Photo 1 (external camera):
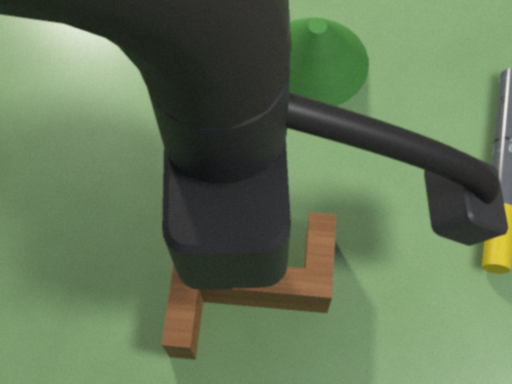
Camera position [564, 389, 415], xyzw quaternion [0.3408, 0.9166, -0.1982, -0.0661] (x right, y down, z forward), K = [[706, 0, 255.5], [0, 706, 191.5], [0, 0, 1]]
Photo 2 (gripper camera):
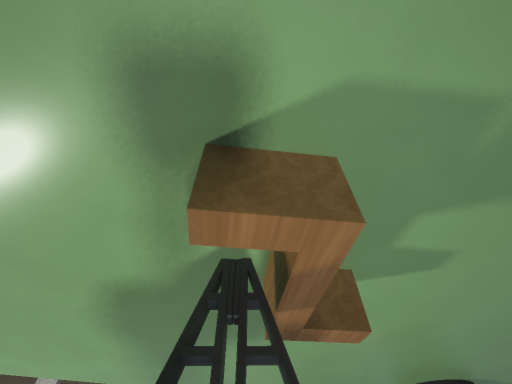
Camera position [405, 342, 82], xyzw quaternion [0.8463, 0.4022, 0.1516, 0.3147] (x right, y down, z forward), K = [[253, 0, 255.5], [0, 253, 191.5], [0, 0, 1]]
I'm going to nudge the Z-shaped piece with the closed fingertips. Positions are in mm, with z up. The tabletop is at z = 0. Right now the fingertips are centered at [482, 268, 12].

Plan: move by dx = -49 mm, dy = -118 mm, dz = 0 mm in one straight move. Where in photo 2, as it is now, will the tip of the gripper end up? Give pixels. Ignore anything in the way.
[26, 299]

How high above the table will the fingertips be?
12 mm

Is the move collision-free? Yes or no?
Yes

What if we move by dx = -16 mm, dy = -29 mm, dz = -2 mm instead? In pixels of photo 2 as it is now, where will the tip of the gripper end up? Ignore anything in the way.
[173, 267]
